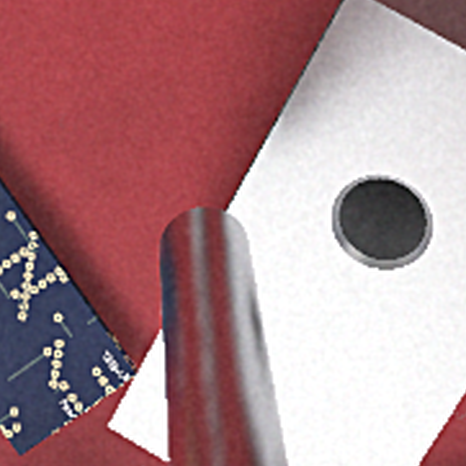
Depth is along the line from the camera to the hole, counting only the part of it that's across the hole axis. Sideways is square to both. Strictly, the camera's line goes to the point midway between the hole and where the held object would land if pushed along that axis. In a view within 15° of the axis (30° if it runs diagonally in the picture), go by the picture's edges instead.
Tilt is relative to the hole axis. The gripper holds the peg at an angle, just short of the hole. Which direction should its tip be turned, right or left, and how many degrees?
Right, 16.7 degrees
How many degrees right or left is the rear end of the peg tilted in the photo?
16.7° right.
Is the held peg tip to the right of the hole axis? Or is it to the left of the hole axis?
left
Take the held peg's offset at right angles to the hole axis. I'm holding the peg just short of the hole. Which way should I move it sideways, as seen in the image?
Right.
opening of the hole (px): (381, 222)
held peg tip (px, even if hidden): (203, 244)
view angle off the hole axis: 25.9°
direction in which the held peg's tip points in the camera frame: [-0.07, -0.26, 0.96]
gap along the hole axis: 11 mm
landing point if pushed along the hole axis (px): (228, 202)
